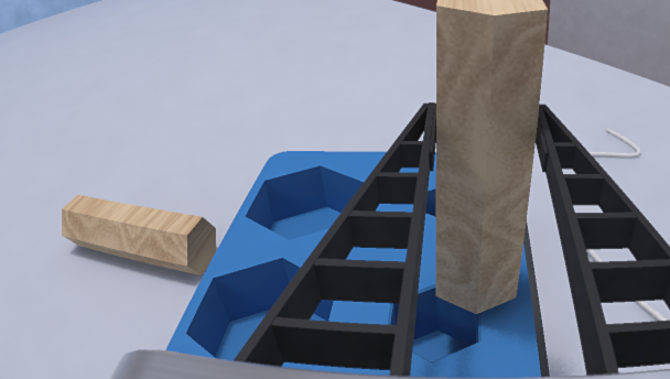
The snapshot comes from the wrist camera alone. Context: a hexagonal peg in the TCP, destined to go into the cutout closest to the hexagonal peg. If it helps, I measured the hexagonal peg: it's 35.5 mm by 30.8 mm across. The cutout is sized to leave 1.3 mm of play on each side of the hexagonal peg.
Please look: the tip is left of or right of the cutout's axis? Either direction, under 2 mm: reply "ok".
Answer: Right
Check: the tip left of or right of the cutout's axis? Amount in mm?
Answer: Right, 15.9 mm
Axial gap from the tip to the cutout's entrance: 5.5 mm
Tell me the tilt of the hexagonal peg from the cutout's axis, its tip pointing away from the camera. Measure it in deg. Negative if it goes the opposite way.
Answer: 0.1
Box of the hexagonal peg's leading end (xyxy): [436, 253, 515, 312]
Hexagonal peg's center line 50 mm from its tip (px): (482, 175)
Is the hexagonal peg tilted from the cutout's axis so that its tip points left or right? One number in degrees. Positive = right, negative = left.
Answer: -1.0
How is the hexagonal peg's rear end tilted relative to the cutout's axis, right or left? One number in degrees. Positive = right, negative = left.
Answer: 1.0
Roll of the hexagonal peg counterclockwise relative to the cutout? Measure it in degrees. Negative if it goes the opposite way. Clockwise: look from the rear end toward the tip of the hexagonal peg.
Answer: -0.3
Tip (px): (475, 281)
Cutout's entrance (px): (434, 320)
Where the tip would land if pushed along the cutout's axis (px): (475, 290)
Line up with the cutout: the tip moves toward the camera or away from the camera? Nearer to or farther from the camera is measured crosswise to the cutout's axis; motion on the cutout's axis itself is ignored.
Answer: Toward
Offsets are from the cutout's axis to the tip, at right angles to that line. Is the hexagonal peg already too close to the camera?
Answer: No
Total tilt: 1.0°
